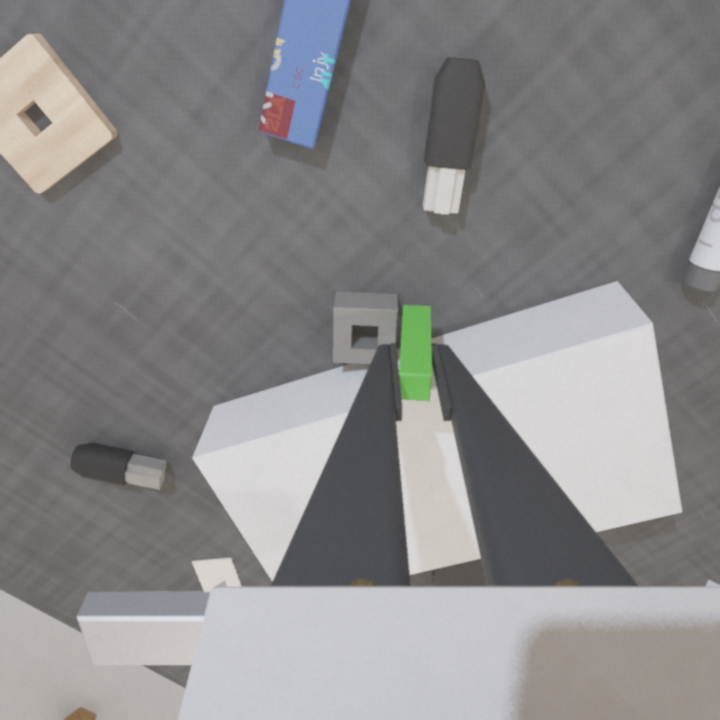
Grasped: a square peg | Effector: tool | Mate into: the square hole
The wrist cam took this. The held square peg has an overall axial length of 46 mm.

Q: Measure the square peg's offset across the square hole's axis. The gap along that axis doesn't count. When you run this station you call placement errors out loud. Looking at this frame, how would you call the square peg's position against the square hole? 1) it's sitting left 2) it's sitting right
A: 2
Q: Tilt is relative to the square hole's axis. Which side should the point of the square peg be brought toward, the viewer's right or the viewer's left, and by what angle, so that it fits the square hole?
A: The viewer's left, 3°
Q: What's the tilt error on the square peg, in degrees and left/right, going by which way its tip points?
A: 3° right
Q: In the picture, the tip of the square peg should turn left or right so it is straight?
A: left
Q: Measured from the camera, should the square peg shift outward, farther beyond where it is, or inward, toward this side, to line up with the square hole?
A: Outward
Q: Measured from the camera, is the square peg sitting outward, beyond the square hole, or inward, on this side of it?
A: Inward
